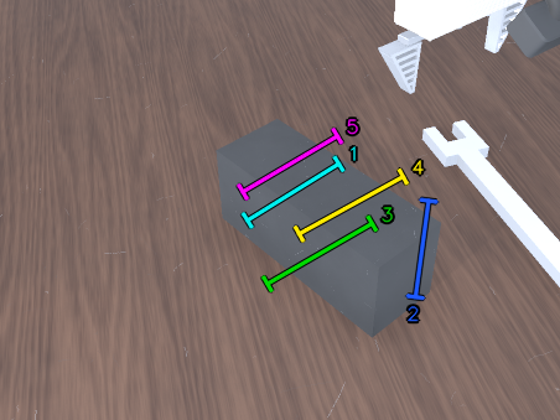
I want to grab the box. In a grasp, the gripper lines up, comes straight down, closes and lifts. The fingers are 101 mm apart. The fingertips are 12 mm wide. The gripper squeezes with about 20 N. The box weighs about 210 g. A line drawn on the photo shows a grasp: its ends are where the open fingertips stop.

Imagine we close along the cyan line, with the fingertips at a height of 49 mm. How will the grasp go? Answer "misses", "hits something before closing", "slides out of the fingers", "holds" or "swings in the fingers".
holds
